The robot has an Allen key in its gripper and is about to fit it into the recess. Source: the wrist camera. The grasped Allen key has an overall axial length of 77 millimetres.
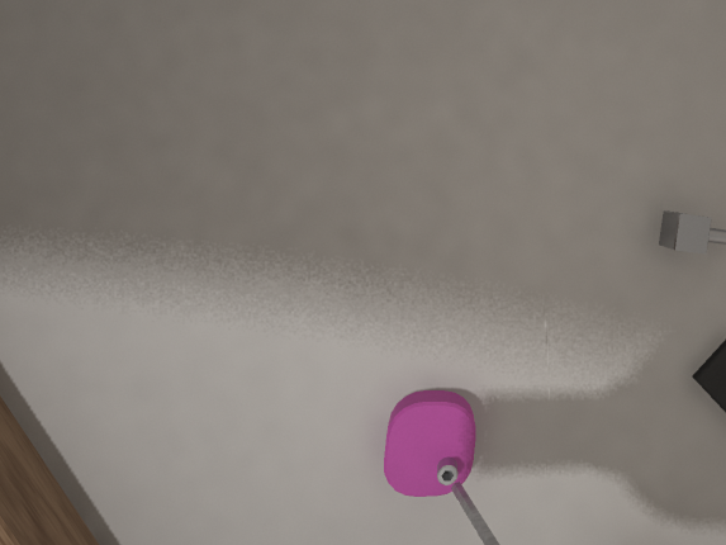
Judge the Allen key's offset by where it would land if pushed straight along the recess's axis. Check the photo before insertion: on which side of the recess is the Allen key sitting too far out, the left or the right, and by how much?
The right, 2.6 mm
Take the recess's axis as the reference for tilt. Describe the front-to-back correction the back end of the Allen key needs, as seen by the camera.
Leaning toward the camera
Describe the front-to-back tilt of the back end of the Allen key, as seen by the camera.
Leaning away from the camera
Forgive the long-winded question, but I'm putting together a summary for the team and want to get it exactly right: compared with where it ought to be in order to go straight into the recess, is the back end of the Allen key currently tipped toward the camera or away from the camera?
Away
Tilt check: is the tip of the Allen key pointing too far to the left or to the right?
left
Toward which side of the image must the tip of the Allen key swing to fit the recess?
Right
